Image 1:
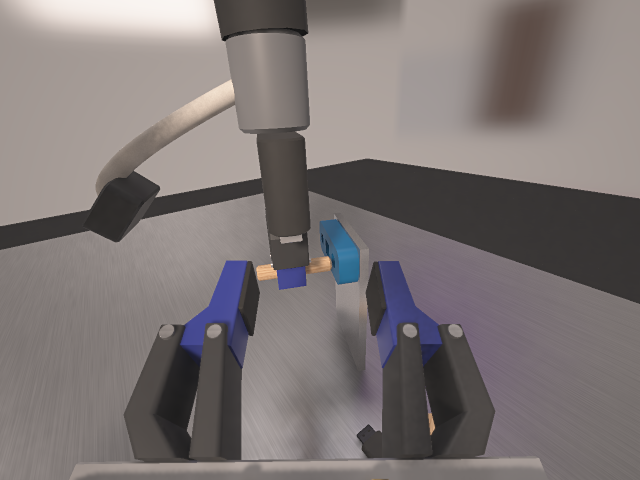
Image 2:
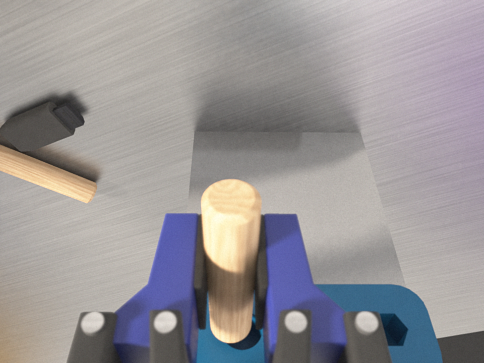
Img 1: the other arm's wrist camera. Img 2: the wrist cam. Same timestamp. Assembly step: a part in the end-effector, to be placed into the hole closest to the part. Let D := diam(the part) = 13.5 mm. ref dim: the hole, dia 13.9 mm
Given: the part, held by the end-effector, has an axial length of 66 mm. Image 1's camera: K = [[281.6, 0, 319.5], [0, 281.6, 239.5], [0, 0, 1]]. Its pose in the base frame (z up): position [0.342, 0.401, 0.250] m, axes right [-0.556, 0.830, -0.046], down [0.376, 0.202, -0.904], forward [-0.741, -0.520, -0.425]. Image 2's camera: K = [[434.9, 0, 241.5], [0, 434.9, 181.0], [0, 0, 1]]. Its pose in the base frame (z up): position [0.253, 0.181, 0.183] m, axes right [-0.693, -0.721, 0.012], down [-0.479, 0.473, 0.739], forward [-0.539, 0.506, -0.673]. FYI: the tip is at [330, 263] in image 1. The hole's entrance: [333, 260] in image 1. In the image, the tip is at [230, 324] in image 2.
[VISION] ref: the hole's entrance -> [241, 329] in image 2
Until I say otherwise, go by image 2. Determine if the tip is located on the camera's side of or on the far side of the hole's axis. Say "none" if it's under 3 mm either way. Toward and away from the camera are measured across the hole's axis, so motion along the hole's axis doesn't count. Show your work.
Image 2: tip at [230, 324], hole at [241, 329]
Image 1: tip at [330, 263], hole at [333, 260]
Let g be the gap along the axis, d the offset away from image 2's camera, and s the offset to the right in image 2
s ≈ -3.8 mm
In image 2 it looks 1.4 mm out along the axis: 0.4 g + 0.92 d + 0.03 s = 1.4
In image 1 it looks 2.9 mm out along the axis: 0.98 g + 0.1 d + 0.16 s = 2.9
Solving: g = 3.6 mm, d = 0.1 mm
Answer: none

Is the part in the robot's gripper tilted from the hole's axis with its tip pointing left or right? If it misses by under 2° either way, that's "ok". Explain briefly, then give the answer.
Tip at [230, 324]
50 mm back along its center line: [231, 238]
If it were straight, that would be at [231, 238]
The difference has a component of 0.0 px left
At about 4.03 px/mm, that's 0.0 / 4.03 = 0.0 mm
Its tail end leans asin(0.0 / 50) = 0° that way
Answer: ok
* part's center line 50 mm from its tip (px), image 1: [275, 270]
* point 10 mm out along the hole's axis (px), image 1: [322, 262]
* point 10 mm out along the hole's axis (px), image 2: [242, 316]
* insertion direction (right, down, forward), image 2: [-0.02, 0.67, 0.74]
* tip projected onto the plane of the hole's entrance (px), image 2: [230, 329]
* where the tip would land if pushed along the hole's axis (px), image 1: [334, 262]
